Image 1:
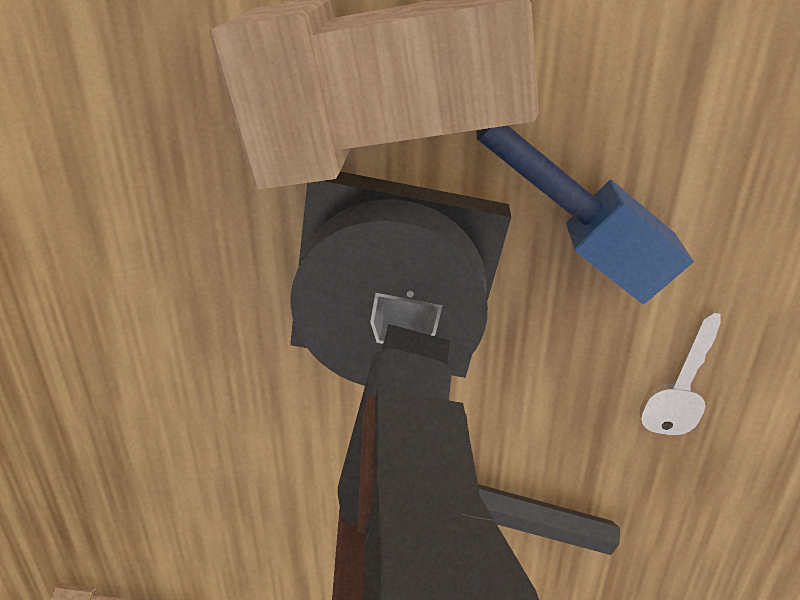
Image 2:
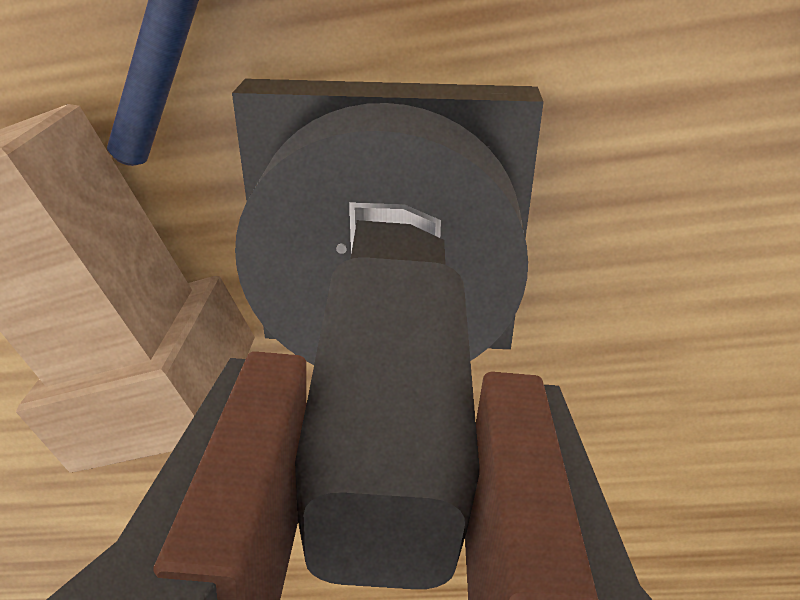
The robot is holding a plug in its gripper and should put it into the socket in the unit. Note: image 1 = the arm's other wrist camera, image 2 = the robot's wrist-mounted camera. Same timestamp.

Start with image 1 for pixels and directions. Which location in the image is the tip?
(412, 352)

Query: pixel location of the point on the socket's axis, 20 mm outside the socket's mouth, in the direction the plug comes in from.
(398, 363)

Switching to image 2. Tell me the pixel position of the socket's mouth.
(395, 250)

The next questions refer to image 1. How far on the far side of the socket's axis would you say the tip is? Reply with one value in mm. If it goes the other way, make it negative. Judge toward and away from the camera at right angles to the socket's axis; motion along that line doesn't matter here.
1.6

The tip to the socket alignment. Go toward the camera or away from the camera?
toward

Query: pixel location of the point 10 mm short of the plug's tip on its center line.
(408, 374)

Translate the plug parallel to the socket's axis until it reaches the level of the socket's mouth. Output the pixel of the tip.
(415, 329)

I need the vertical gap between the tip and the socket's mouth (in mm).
11.7 mm

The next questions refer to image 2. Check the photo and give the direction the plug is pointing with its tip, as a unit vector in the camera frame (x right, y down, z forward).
[0.03, -0.60, 0.80]

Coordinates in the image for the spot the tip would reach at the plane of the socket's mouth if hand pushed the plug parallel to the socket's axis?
(402, 233)

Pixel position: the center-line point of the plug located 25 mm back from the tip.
(392, 362)

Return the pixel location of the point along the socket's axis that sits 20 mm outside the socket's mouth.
(387, 309)

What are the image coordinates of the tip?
(398, 265)

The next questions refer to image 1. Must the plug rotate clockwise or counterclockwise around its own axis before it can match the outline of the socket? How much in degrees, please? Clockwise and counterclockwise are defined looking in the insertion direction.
counterclockwise, 3°

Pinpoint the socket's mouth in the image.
(404, 323)

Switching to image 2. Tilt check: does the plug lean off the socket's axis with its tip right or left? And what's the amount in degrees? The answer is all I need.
left, 2°

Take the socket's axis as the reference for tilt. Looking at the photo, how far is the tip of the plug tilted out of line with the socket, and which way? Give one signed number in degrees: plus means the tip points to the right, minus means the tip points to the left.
-2°

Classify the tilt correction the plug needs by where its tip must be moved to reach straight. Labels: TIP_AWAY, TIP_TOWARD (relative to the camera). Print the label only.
TIP_AWAY
